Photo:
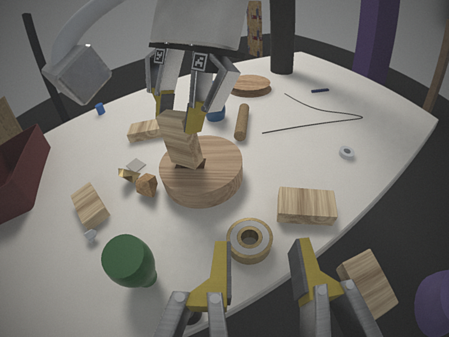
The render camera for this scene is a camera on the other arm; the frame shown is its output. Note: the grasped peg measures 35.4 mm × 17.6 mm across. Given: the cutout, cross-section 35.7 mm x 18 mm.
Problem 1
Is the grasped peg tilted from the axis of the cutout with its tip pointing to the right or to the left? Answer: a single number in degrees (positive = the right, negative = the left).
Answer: 2
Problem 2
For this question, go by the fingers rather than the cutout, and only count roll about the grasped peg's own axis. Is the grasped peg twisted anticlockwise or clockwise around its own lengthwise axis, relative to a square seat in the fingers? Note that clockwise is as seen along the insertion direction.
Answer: anticlockwise
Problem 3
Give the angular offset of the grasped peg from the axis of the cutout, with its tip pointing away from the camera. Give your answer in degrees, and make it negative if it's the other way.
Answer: -3
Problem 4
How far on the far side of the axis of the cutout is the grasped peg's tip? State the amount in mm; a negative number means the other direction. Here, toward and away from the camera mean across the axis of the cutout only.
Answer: -0.7
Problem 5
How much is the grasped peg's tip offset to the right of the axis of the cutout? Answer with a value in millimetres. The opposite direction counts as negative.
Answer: -3.2
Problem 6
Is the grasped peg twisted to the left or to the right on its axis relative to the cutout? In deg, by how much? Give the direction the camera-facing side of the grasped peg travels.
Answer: left, 23°
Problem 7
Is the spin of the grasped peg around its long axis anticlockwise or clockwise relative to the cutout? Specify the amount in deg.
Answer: clockwise, 23°
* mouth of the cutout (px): [190, 163]
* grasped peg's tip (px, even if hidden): [187, 161]
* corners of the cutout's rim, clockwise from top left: [178, 158], [206, 158], [203, 168], [174, 168]
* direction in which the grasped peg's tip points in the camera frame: [0.13, 0.73, 0.67]
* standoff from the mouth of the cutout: 4.1 mm
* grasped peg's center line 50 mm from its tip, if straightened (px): [178, 126]
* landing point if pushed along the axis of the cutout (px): [188, 164]
